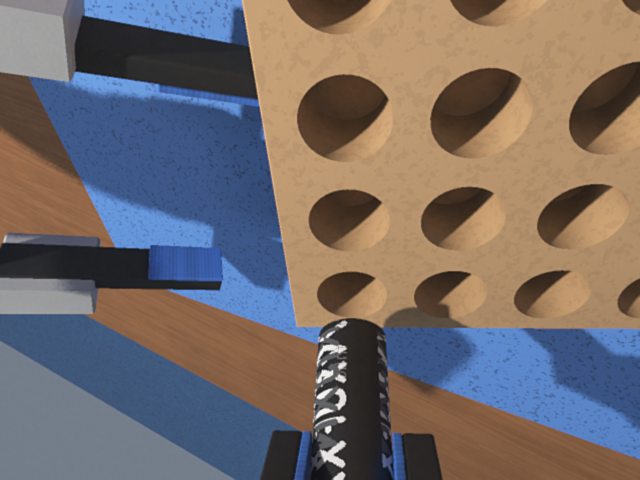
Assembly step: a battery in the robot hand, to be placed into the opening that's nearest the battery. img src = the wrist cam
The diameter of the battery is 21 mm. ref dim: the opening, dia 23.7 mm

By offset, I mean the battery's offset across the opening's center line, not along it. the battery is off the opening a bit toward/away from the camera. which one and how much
away, 0.8 mm
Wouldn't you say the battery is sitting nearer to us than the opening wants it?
No
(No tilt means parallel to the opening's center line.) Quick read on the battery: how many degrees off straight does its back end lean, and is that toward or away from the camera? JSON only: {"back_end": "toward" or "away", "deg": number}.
{"back_end": "away", "deg": 2.7}
